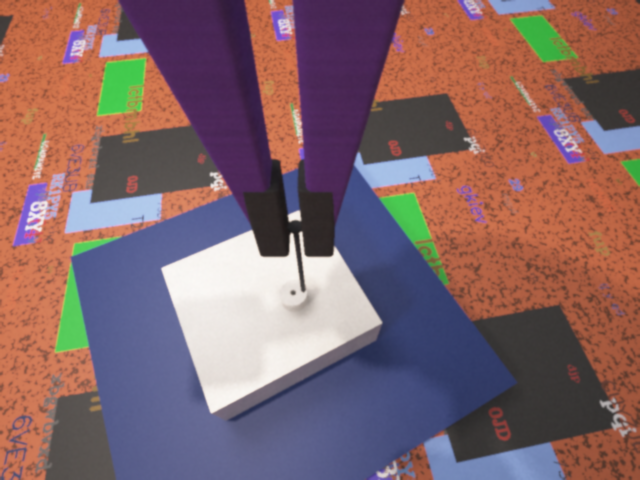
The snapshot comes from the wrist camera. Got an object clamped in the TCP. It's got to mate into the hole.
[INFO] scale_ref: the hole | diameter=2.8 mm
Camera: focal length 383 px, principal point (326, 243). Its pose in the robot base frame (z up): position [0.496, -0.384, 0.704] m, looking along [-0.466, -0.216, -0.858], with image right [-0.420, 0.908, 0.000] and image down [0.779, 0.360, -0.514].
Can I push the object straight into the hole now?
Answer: No. Shift the object 4.5 mm to the left and 8.1 mm away from the viewer. Then slide it straight in.
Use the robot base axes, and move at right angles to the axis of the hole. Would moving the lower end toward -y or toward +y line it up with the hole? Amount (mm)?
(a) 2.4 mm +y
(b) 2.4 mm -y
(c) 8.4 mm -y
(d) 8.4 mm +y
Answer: c
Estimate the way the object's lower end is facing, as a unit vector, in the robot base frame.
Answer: [0.00, 0.00, -1.00]
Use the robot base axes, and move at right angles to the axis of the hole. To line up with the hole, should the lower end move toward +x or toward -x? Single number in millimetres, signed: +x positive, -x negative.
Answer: -4.0
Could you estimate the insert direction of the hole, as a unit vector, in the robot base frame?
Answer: [0.00, 0.00, -1.00]
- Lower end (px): (303, 292)
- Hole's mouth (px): (293, 292)
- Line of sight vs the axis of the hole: 24°
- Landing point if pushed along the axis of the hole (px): (305, 306)
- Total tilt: 0°
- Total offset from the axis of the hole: 9.3 mm
